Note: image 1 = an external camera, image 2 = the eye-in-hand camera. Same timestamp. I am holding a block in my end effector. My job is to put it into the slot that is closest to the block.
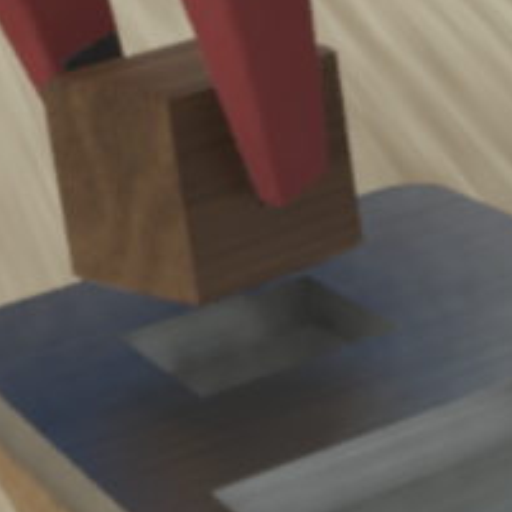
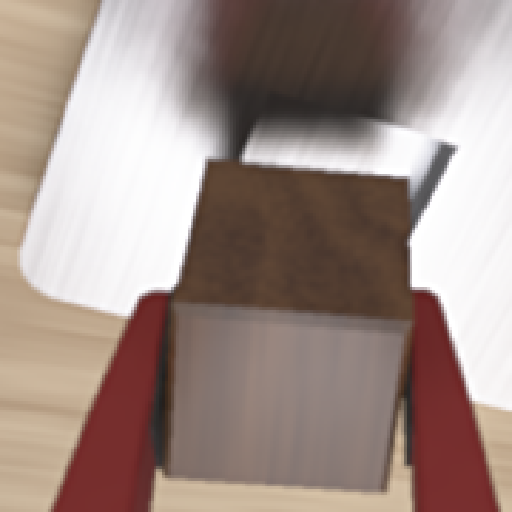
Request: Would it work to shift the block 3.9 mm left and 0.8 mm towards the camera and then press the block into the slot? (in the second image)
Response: Not yet. That move goes the wrong way. Swing the block's rear end 3° away from the camera, pivoting on its leading end. Roll it 15° clockwise, as seen from its rear end. Move the block 3.9 mm right and 0.8 mm towards the camera. Then slide it straight in.
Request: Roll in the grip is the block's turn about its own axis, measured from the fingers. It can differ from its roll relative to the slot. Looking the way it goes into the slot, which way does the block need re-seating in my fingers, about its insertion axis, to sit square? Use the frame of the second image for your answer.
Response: Counterclockwise
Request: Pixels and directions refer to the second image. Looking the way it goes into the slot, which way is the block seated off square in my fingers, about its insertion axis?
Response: Clockwise
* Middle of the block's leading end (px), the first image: (218, 265)
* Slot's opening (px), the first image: (257, 331)
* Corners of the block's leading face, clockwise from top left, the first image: (84, 281), (234, 227), (354, 249), (201, 308)
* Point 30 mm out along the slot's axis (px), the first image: (214, 88)
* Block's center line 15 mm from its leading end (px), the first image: (199, 142)
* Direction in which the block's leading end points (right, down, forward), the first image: [0.11, 0.97, 0.23]
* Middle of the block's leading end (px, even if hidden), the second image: (299, 243)
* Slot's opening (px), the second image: (332, 192)
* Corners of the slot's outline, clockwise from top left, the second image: (270, 90), (460, 145), (388, 285), (209, 238)
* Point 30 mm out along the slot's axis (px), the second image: (328, 389)
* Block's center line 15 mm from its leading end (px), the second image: (290, 336)
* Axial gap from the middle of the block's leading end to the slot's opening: 8.1 mm
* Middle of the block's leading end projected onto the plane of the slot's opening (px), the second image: (302, 197)
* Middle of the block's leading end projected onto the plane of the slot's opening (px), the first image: (230, 329)
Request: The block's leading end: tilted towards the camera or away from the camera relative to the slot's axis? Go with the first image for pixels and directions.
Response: Towards
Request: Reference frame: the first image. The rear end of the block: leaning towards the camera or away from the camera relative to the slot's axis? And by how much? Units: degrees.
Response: Away, 3°
